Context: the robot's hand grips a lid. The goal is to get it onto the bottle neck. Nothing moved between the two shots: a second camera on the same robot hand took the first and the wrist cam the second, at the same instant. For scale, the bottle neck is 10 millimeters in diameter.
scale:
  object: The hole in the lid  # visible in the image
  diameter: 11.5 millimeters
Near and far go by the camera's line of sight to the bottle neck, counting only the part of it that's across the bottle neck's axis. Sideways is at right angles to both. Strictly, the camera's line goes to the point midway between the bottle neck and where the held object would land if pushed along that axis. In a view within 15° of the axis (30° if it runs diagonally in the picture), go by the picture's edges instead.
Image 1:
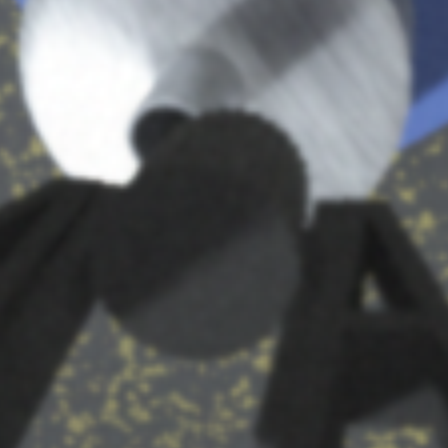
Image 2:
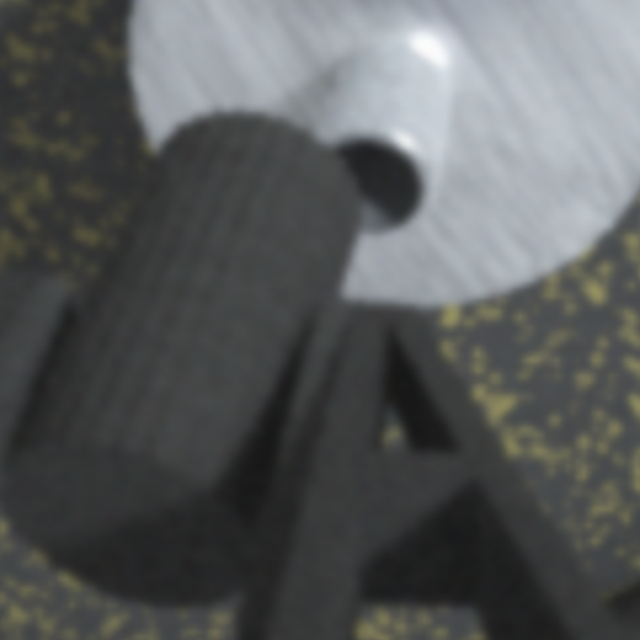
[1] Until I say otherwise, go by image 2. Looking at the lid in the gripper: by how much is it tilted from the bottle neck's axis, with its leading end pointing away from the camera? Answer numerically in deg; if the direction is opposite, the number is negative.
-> -13
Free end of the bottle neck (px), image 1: (169, 141)
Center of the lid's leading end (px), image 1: (231, 183)
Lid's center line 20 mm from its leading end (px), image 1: (209, 229)
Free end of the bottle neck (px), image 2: (368, 187)
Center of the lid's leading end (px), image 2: (257, 194)
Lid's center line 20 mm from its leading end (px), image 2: (180, 390)
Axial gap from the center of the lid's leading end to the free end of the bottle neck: 5.6 mm
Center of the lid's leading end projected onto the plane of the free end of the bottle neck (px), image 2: (270, 161)
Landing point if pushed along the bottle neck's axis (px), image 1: (240, 162)

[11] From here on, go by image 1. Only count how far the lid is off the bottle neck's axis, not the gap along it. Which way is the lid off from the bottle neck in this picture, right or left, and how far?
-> Right, 7.3 mm
